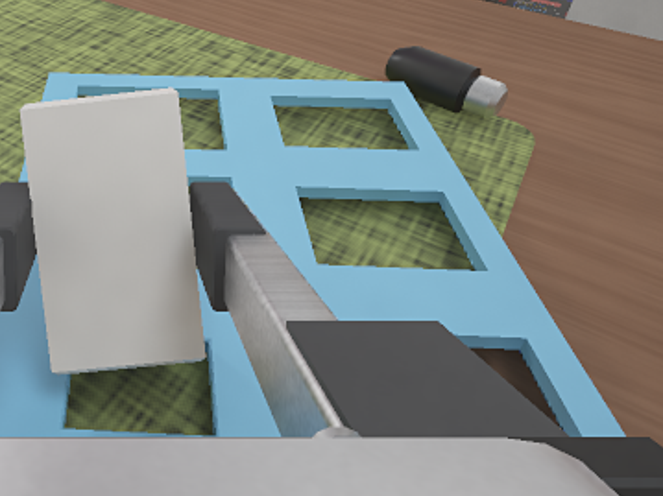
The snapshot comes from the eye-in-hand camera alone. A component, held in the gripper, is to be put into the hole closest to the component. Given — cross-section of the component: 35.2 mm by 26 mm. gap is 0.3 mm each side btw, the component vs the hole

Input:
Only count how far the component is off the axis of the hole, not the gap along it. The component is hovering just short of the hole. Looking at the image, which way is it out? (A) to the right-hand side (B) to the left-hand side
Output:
B
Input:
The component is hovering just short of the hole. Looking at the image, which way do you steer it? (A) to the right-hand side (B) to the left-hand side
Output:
A
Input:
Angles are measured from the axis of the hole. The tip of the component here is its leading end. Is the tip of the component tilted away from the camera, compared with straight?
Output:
No
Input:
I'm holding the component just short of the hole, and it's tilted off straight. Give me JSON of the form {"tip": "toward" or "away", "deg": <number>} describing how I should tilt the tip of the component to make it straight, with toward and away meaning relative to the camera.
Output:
{"tip": "away", "deg": 30.8}
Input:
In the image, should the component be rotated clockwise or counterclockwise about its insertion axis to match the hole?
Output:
clockwise
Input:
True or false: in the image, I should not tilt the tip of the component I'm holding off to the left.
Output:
False
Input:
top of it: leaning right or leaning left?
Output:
left
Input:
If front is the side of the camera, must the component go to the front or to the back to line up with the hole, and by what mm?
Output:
To the front, 4 mm.
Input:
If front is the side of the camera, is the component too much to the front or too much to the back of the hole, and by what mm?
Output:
Too much to the back, 4 mm.
